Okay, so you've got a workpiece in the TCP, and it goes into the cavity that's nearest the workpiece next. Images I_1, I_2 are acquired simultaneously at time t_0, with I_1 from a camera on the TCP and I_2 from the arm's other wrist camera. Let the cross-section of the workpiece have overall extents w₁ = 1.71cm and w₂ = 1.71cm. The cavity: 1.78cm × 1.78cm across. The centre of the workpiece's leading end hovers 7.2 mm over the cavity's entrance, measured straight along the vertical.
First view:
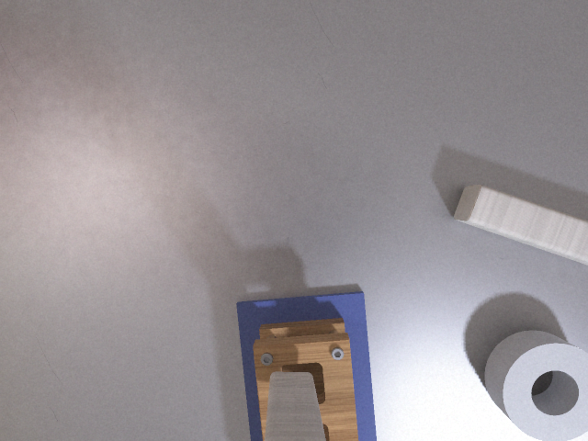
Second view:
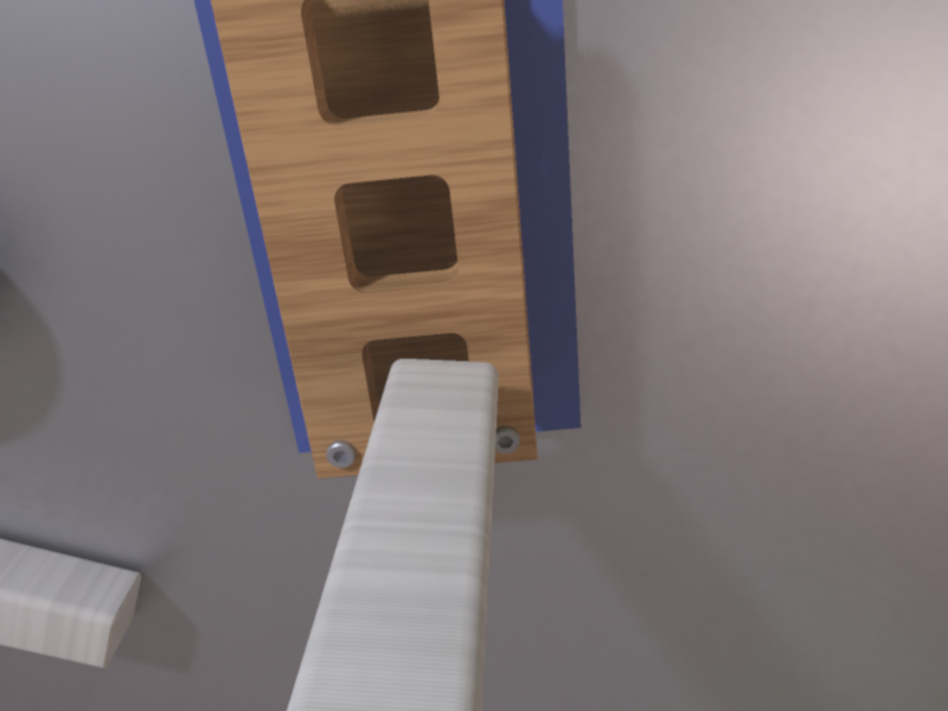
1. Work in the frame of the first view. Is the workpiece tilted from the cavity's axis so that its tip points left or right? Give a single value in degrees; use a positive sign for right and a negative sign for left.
-4

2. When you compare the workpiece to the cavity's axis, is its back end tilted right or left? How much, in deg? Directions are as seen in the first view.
right, 4°

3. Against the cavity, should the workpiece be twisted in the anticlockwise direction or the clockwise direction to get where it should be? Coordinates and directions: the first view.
anticlockwise

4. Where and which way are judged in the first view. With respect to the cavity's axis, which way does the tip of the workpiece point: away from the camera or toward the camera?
away
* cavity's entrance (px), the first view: [302, 384]
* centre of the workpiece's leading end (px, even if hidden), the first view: [291, 393]
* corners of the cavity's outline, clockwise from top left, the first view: [279, 365], [322, 362], [326, 403], [283, 406]
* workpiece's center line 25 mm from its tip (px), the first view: [292, 427]
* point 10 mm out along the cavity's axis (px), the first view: [302, 397]
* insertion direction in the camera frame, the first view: [0.04, -0.05, 1.00]
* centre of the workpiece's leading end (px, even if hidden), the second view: [444, 404]
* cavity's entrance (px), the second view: [419, 383]
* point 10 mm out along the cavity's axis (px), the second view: [415, 412]
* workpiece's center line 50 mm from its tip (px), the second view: [401, 665]
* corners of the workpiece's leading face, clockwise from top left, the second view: [394, 359], [495, 364], [492, 447], [397, 442]
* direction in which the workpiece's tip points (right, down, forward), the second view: [0.06, -0.48, 0.88]
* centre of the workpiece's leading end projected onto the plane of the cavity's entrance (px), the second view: [445, 384]
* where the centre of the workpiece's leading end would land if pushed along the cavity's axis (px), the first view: [291, 384]

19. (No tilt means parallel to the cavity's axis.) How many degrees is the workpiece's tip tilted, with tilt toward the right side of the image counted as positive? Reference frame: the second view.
3°

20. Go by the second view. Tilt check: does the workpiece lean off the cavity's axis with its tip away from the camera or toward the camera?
toward
